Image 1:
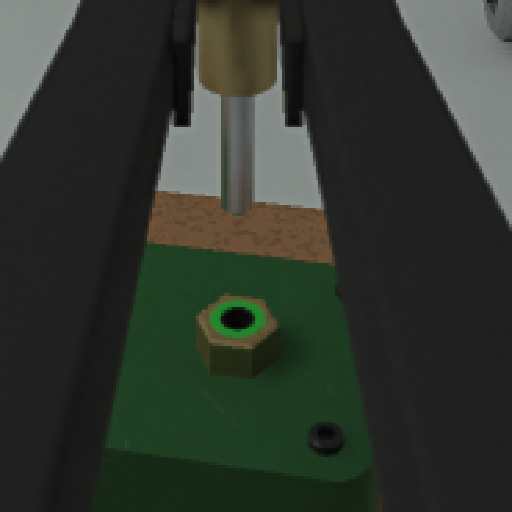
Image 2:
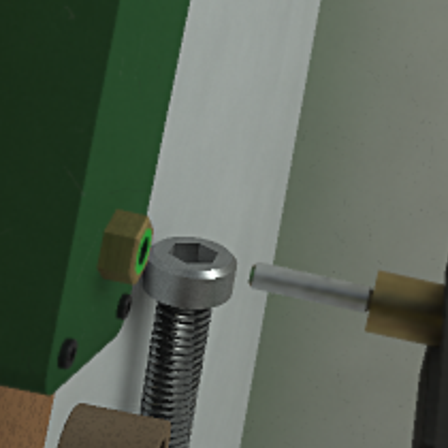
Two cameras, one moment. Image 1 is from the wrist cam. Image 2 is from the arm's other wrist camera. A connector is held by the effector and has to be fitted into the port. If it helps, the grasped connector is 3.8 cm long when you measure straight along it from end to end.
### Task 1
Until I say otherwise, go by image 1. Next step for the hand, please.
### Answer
It's lined up and straight, so push it straight in.
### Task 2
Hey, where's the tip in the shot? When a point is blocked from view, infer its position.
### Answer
[237, 208]
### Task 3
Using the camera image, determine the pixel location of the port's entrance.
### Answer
[237, 318]
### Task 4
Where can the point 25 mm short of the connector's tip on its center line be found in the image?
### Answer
[237, 23]
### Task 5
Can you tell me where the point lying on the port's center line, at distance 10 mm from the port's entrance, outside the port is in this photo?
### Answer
[237, 250]
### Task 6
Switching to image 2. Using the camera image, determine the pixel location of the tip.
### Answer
[251, 274]
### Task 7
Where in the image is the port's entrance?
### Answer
[143, 251]
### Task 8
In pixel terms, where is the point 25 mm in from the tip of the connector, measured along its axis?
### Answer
[417, 310]
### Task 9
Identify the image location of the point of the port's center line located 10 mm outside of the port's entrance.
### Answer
[211, 265]
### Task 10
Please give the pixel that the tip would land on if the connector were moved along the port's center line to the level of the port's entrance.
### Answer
[143, 251]
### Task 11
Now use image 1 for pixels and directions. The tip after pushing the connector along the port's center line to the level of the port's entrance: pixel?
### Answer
[237, 318]
